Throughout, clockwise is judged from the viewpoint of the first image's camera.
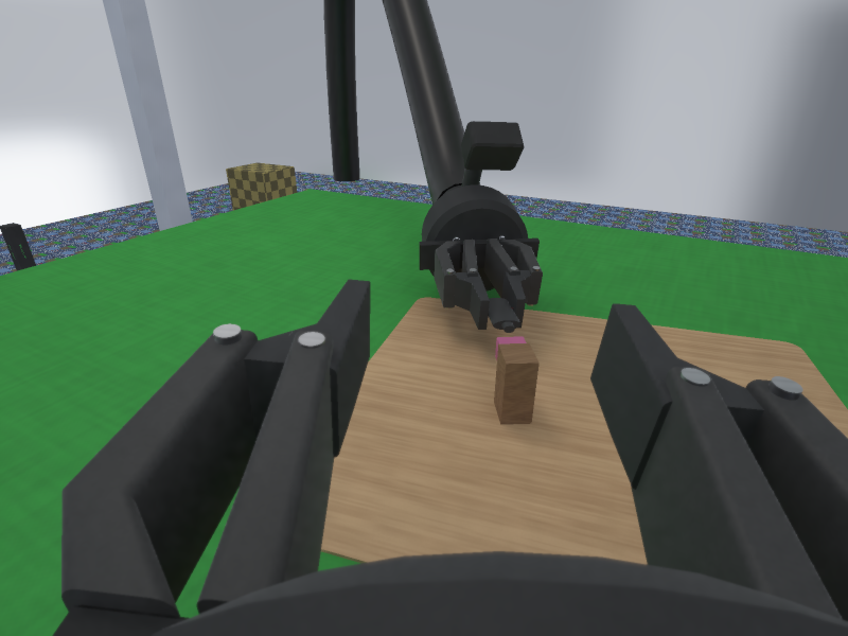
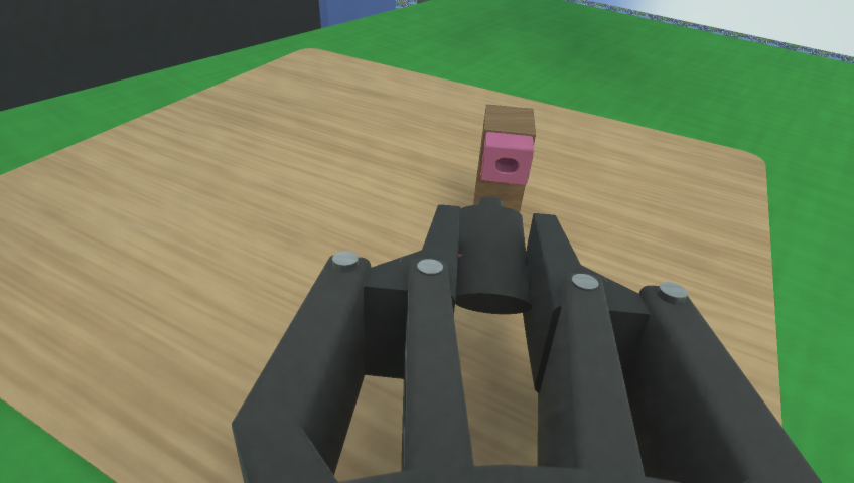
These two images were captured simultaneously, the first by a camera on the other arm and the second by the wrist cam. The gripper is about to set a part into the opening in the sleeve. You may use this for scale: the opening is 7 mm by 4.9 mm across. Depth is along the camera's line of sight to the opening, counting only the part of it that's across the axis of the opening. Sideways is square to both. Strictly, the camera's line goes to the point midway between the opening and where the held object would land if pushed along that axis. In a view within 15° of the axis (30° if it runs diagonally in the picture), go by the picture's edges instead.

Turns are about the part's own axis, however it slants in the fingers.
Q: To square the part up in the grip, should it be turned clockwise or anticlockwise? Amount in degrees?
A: 0°
